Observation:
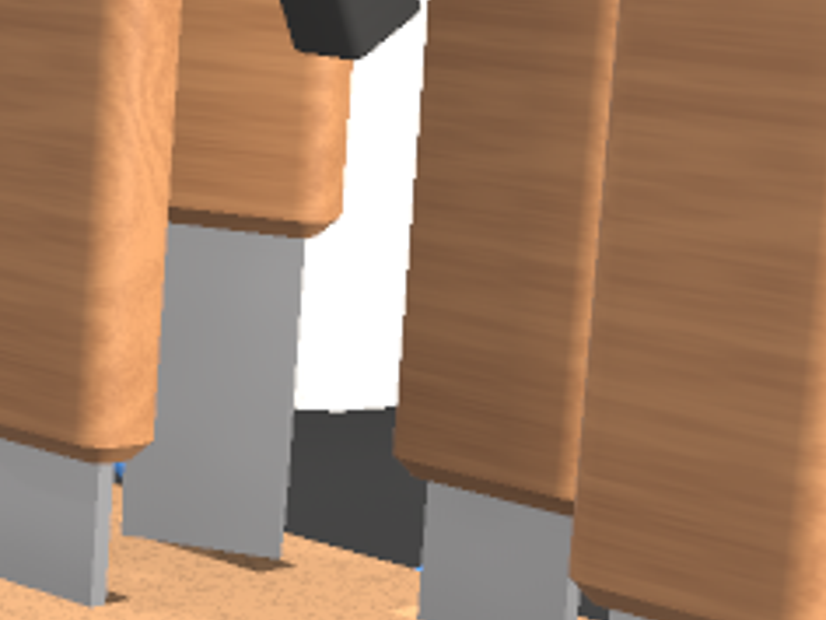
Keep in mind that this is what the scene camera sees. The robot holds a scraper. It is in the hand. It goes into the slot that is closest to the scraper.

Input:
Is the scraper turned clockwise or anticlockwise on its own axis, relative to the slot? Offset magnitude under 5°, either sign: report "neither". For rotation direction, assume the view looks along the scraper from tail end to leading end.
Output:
anticlockwise
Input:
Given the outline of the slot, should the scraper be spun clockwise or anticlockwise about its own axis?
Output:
clockwise
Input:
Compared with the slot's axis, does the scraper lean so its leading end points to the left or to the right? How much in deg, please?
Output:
0°
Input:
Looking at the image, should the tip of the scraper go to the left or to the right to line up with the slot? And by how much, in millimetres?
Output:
right, 0.5 mm
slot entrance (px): (205, 547)
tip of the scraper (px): (200, 545)
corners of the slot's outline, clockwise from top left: (115, 529), (153, 522), (298, 565), (260, 573)
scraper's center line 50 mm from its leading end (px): (232, 61)
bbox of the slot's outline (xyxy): [115, 522, 298, 573]
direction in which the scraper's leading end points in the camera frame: [-0.07, 0.98, 0.18]
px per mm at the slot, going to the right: 9.7
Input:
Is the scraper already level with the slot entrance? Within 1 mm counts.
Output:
yes
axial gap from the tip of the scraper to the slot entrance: 0.2 mm
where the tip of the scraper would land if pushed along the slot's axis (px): (200, 547)
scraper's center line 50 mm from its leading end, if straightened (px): (233, 60)
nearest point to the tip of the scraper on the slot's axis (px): (205, 545)
